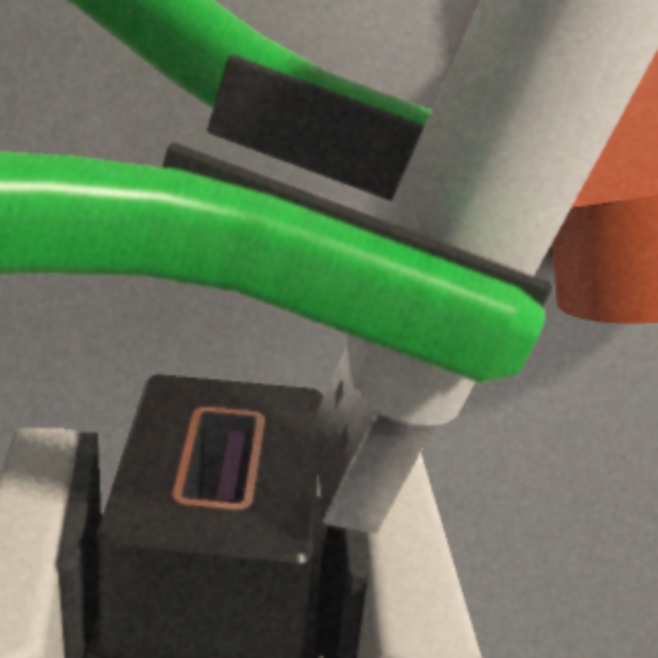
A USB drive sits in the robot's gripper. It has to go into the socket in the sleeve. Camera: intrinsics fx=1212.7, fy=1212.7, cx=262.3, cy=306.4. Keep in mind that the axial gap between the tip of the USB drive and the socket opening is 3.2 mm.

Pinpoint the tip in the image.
(344, 473)

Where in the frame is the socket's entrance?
(221, 455)

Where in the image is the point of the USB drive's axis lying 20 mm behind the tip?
(439, 278)

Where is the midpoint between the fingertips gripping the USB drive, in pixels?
(536, 265)

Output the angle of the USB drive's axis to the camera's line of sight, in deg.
49

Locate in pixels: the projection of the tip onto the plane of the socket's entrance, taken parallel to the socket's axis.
(340, 505)

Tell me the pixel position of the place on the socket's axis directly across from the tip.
(222, 424)

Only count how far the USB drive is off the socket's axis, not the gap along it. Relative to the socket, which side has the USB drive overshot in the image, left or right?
Right

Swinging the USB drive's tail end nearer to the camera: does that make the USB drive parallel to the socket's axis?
no

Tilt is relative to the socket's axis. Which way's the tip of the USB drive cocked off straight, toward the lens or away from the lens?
Away

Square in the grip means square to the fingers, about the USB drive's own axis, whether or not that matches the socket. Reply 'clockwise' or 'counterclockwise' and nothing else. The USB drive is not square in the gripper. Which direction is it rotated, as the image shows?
counterclockwise

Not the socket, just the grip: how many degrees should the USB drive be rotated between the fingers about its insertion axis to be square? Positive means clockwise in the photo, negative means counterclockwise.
14°

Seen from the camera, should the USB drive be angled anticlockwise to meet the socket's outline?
No

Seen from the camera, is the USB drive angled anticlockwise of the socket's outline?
Yes

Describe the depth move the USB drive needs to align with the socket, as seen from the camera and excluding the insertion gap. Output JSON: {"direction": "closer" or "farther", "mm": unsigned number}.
{"direction": "farther", "mm": 6}
